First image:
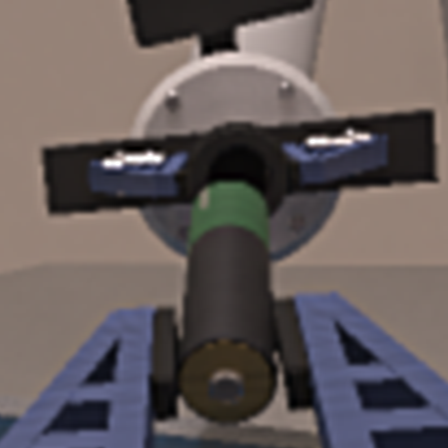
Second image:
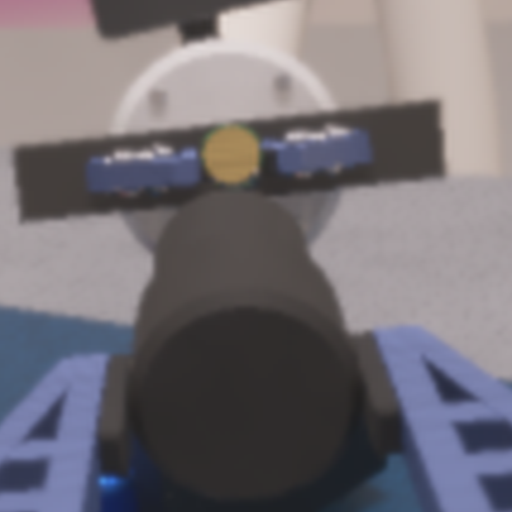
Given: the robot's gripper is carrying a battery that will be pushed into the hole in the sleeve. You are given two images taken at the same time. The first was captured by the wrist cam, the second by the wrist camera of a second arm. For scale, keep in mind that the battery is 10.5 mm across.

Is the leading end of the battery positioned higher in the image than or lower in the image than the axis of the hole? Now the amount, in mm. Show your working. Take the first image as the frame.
Tip at [229, 216], hole at [238, 179]
Gap along the axis ≈ 62.6 mm
Pushed straight in, it lands at [229, 189]
Its miss has a component of 10.2 px toward the bottom of the picture
Scale that way ≈ 5.19 px/mm
Offset = 10.2 / 5.19 = 2.0 mm
Answer: 2.0 mm lower
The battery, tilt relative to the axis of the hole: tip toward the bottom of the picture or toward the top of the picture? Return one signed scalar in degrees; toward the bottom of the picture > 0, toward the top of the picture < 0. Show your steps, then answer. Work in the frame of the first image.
Tip at [229, 216]
30 mm back along its center line: [227, 318]
If it were straight, that would be at [229, 237]
The difference has a component of 82.7 px toward the bottom of the picture
At about 8.8 px/mm, that's 82.7 / 8.8 = 9.4 mm
Its tail end leans asin(9.4 / 30) = 18° that way, so its tip points toward the top of the picture
Answer: -18
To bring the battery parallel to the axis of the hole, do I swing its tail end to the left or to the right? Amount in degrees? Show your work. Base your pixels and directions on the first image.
Tip at [229, 216]
30 mm back along its center line: [227, 318]
If it were straight, that would be at [229, 237]
The difference has a component of 0.9 px to the left
At about 8.95 px/mm, that's 0.9 / 8.95 = 0.1 mm
Its tail end leans asin(0.1 / 30) = 0° that way
Answer: 0°
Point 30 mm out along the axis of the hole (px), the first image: [239, 188]
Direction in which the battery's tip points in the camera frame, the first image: [0.12, -0.42, 0.90]
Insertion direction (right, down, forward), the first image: [0.12, -0.12, 0.99]
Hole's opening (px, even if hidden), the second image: [231, 263]
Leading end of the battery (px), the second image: [231, 154]
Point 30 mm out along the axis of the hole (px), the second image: [225, 197]
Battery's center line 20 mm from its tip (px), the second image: [235, 161]
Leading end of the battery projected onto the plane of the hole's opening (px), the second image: [247, 275]
